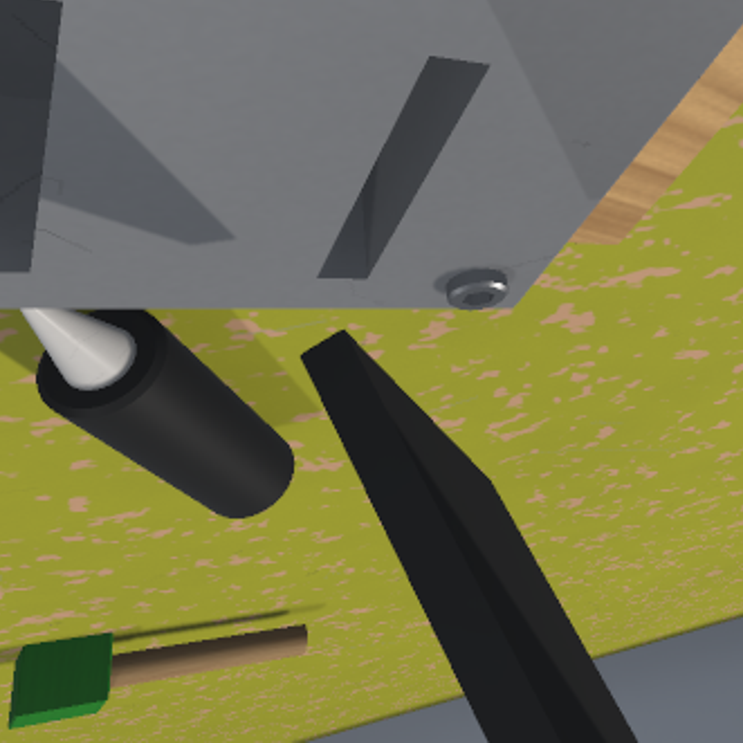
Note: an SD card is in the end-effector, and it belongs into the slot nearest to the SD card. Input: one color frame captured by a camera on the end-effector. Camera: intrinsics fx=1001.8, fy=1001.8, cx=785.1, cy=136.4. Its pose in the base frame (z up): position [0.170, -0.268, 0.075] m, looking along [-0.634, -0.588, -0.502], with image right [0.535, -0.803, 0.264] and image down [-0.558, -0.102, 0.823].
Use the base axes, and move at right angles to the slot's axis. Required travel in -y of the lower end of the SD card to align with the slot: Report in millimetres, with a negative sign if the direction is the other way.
0.0
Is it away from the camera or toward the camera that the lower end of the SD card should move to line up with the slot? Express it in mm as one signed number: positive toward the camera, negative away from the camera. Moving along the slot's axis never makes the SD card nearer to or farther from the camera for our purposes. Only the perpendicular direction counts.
+0.3
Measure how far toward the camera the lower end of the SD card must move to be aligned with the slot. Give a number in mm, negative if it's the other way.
+0.3
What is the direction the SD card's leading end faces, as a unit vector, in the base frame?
[-0.25, 0.27, -0.93]
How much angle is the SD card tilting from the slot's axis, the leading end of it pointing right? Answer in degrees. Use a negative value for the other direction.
-19
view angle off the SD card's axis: 63 degrees
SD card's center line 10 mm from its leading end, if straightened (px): (427, 622)
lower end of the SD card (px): (411, 427)
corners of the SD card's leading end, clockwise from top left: (297, 352), (342, 325), (489, 478), (460, 498)
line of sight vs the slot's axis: 58 degrees
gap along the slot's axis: 15.5 mm
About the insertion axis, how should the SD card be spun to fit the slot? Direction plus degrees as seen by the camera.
CW 34°
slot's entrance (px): (393, 183)
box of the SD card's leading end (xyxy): [297, 325, 489, 498]
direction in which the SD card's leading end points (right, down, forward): [-0.60, -0.65, 0.47]
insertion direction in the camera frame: [-0.26, -0.82, 0.50]
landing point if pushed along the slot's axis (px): (392, 186)
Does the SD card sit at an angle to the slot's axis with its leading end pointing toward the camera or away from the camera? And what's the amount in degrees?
away, 10 degrees
